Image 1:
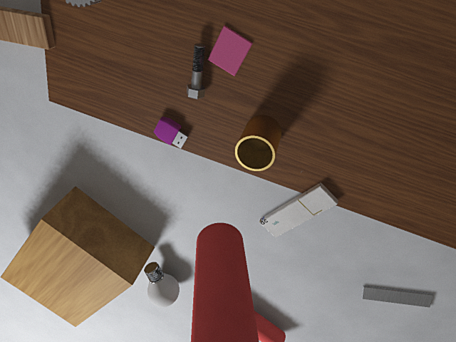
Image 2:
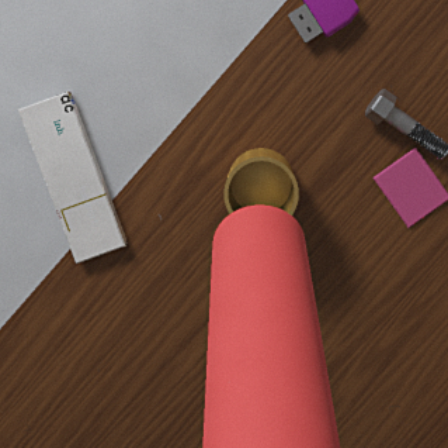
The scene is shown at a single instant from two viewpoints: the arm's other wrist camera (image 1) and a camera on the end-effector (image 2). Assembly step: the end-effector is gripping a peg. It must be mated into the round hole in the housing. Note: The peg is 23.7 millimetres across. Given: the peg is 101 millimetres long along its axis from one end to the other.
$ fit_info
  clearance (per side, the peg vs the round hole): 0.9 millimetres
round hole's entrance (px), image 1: (254, 154)
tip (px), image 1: (219, 242)
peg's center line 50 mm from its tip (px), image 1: (223, 320)
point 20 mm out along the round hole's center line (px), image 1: (248, 169)
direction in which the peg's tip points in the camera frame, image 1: [-0.05, -0.40, 0.92]
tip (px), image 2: (259, 245)
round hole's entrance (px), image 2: (261, 194)
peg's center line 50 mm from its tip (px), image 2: (268, 396)
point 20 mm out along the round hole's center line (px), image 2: (261, 203)
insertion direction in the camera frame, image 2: [-0.02, -0.05, 1.00]
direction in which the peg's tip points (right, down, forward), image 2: [-0.05, -0.40, 0.92]
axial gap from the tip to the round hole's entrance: 87.6 mm
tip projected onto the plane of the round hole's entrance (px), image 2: (259, 191)
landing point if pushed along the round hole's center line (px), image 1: (253, 155)
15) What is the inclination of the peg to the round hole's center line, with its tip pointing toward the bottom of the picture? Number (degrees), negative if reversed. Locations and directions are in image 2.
-21
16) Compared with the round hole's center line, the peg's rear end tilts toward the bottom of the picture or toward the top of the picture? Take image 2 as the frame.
down
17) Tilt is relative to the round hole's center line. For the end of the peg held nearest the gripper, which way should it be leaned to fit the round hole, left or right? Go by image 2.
left
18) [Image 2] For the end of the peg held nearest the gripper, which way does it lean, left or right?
right
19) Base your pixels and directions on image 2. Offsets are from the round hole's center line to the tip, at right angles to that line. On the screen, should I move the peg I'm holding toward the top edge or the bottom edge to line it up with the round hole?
bottom
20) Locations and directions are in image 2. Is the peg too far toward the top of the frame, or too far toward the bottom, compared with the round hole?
Too far toward the top
